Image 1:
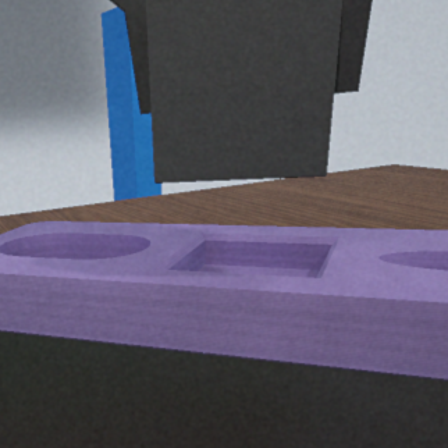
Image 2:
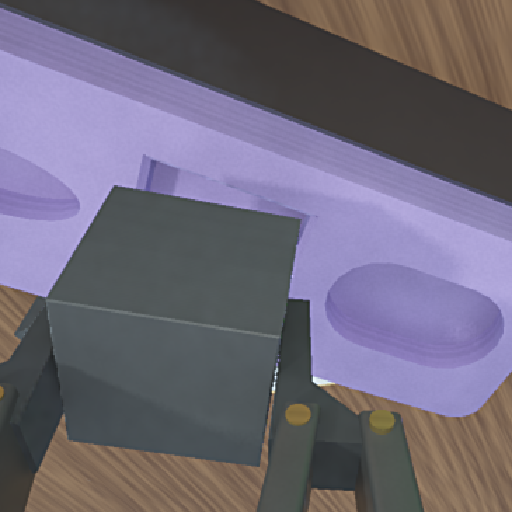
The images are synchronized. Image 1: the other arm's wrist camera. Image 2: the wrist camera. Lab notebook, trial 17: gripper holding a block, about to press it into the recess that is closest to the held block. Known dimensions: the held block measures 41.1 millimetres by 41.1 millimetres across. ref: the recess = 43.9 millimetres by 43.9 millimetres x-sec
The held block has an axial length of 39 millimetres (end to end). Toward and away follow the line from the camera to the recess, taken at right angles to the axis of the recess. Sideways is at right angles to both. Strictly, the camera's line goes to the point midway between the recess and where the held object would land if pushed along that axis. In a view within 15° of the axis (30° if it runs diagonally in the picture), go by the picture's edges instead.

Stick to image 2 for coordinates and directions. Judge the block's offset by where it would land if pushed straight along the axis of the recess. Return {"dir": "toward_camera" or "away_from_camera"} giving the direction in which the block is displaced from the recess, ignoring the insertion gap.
{"dir": "toward_camera"}
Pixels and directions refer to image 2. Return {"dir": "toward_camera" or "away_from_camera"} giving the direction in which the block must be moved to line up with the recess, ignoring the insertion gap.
{"dir": "away_from_camera"}
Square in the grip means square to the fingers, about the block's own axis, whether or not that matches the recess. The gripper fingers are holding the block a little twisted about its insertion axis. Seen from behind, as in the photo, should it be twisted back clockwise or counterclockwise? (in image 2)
Counterclockwise
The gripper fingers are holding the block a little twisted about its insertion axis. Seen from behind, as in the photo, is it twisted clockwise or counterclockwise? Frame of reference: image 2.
Clockwise
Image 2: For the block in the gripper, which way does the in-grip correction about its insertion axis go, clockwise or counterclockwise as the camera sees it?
counterclockwise
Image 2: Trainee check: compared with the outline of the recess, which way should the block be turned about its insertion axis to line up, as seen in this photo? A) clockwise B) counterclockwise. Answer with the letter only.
A
